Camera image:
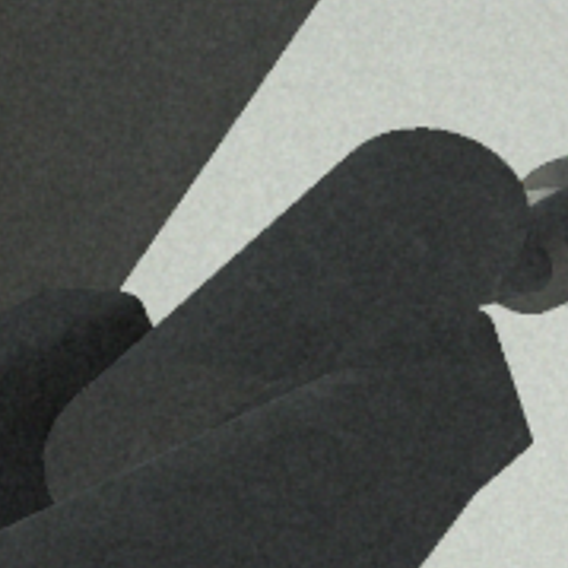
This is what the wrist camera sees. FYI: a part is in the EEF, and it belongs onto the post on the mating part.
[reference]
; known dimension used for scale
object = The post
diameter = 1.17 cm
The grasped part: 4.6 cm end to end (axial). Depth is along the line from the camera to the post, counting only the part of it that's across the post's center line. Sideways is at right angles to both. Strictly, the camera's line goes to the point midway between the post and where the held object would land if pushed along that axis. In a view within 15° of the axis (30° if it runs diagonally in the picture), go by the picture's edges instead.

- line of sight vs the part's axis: 28°
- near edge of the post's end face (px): (495, 282)
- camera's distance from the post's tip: 16.9 cm
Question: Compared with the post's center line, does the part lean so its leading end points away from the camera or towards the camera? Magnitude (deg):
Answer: 10° away
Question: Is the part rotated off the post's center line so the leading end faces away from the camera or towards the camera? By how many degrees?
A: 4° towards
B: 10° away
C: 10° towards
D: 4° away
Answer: B
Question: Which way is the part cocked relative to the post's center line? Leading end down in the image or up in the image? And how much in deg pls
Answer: 14° up
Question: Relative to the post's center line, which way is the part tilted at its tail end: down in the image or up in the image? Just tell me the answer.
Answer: down
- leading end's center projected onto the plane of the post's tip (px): (461, 197)
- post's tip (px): (480, 289)
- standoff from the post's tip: 4.5 mm
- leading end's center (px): (432, 208)
